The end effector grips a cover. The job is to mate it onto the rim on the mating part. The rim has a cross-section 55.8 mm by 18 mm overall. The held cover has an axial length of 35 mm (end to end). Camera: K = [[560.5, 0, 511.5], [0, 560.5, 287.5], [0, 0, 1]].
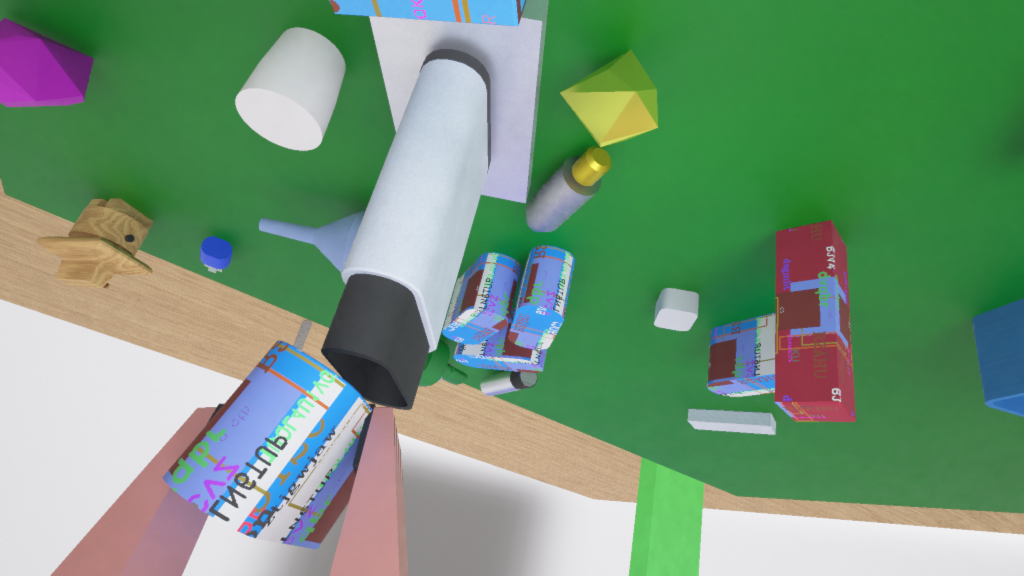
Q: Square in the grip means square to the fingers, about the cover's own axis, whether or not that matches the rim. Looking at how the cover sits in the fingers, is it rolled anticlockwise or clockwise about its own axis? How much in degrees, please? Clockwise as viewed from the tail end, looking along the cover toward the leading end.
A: Clockwise, 1°
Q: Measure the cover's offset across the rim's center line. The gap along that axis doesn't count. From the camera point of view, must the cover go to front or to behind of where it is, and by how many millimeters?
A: To behind, 5 mm
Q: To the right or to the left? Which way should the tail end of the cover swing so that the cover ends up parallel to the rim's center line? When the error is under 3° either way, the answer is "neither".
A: Right
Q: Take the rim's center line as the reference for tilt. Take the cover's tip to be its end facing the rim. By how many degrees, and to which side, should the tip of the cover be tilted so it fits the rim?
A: 18° to the left
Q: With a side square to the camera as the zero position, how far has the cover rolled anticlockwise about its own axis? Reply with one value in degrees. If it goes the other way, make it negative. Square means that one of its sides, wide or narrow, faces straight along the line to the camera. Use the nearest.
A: +22
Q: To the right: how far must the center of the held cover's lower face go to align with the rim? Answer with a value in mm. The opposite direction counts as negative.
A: +6
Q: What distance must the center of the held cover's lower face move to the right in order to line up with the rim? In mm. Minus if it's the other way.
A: +6
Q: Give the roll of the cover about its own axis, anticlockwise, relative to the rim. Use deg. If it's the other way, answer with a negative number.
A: +2
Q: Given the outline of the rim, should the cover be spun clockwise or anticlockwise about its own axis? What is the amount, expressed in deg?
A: Clockwise, 2°
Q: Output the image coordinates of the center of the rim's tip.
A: (371, 383)
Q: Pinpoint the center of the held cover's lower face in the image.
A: (342, 395)
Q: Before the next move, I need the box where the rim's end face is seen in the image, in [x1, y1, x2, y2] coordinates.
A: [321, 348, 411, 409]
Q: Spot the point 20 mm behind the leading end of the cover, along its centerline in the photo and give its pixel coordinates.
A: (292, 462)
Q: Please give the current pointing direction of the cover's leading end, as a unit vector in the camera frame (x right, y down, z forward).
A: [0.50, -0.76, 0.41]
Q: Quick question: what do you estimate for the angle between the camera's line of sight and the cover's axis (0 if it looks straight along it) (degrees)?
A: 84°
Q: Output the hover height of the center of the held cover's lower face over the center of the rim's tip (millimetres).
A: 6 mm
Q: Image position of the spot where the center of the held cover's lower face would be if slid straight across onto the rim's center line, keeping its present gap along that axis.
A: (364, 405)
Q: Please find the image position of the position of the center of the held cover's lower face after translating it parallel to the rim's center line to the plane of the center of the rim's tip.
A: (350, 372)
